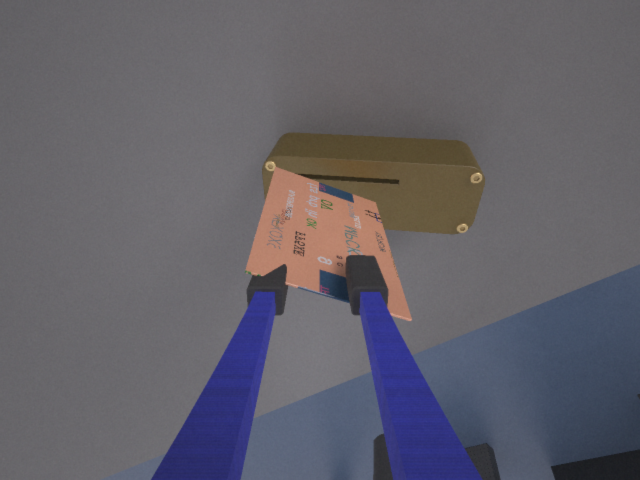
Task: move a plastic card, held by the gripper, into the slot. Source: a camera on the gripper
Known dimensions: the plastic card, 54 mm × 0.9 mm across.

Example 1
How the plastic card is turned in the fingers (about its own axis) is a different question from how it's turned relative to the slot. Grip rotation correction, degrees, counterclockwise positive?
+21°

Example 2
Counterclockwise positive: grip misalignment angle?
-21°

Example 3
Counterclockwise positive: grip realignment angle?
+21°

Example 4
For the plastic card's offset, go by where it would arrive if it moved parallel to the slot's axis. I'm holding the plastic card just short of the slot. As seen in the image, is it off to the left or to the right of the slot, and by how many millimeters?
To the left, 8.6 mm

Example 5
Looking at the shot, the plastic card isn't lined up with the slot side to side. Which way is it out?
Left

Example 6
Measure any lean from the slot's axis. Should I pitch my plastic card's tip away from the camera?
No.

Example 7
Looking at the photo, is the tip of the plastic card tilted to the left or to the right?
To the left.

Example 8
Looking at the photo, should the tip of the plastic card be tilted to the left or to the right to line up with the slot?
To the right.

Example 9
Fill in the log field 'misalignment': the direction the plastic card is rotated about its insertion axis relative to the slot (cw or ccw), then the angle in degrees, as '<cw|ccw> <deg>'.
cw 21

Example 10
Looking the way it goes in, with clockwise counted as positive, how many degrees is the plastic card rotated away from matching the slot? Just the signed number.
+21

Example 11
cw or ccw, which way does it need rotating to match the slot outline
ccw
